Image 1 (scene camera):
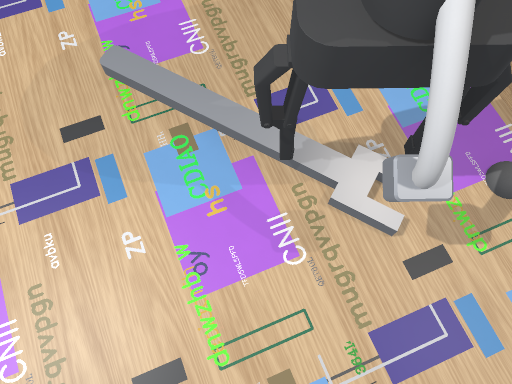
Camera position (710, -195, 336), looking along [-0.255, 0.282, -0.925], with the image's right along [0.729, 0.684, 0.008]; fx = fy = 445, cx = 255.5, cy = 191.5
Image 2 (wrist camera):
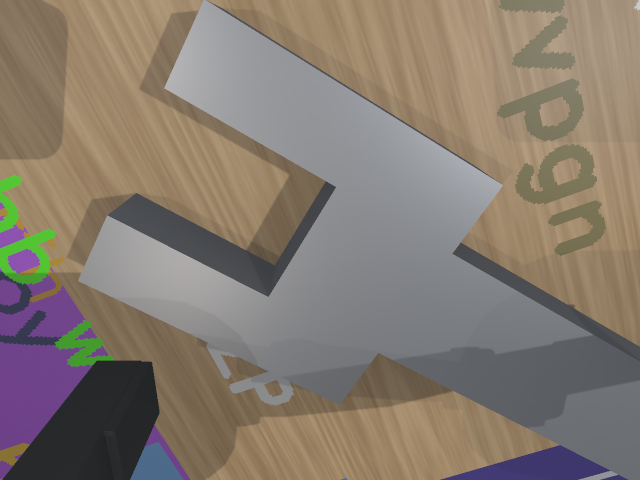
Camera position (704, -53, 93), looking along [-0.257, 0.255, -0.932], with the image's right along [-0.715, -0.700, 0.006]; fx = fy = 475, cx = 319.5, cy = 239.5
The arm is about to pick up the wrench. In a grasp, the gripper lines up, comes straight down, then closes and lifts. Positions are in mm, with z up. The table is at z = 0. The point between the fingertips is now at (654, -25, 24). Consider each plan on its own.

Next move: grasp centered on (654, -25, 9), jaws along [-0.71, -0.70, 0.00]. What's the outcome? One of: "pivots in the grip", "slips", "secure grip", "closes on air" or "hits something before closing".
hits something before closing

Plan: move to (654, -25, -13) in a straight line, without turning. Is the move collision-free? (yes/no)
no

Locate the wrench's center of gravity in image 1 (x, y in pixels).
(261, 133)

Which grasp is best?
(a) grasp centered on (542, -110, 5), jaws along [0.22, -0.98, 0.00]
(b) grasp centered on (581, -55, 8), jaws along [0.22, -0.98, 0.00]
(b)
